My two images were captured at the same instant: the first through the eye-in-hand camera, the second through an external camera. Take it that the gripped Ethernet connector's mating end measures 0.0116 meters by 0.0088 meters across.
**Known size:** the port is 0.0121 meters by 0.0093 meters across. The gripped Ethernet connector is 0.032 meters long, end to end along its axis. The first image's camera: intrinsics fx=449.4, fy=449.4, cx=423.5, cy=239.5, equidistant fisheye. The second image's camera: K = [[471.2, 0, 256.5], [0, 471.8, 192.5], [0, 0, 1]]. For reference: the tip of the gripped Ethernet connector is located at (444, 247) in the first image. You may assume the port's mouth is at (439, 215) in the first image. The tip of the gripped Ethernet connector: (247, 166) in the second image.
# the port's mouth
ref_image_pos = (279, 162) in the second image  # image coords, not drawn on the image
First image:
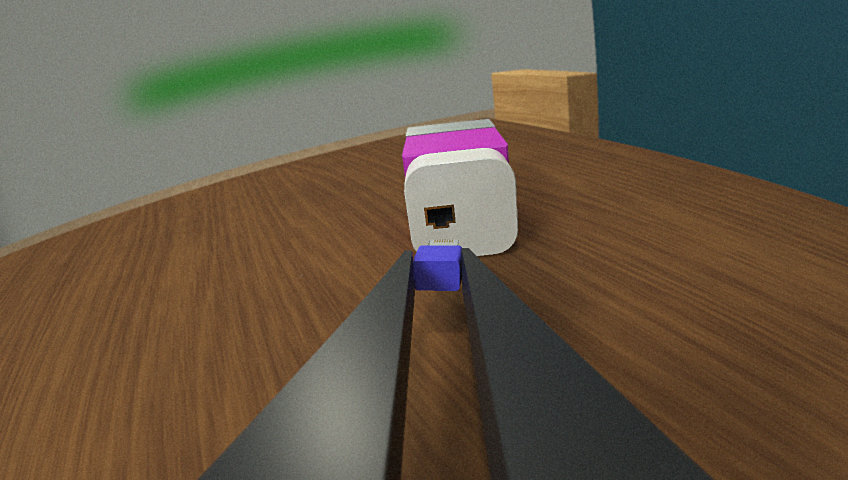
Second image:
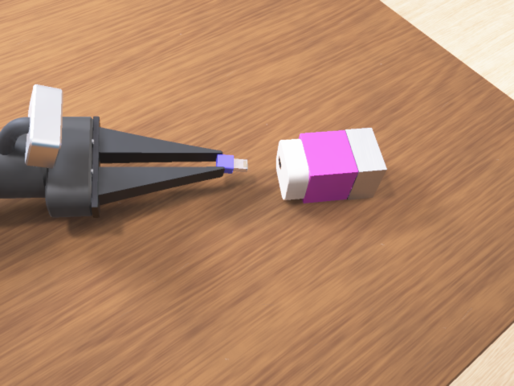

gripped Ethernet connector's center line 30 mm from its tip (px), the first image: (436, 273)
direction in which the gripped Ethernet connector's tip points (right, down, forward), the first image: [0.13, -0.29, 0.95]
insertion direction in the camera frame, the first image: [0.01, -0.42, 0.91]
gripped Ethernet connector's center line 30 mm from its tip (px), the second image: (218, 163)
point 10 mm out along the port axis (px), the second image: (270, 163)
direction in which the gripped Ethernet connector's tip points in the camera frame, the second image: [0.98, 0.08, 0.20]
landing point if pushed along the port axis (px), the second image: (280, 163)
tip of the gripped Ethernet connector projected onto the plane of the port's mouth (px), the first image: (442, 215)

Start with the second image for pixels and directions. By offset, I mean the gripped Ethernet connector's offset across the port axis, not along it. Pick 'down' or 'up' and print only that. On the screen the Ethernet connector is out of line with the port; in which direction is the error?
down

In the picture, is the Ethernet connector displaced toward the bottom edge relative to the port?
Yes

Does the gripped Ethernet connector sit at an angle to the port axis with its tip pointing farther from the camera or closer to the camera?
farther

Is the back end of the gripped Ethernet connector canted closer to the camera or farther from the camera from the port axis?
closer

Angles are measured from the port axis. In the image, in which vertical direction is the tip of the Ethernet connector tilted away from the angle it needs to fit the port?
Down

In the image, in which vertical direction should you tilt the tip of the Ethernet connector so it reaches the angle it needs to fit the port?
Up

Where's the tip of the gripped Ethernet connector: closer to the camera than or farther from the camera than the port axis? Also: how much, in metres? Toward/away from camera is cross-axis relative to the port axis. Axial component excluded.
closer, 0.0004 m
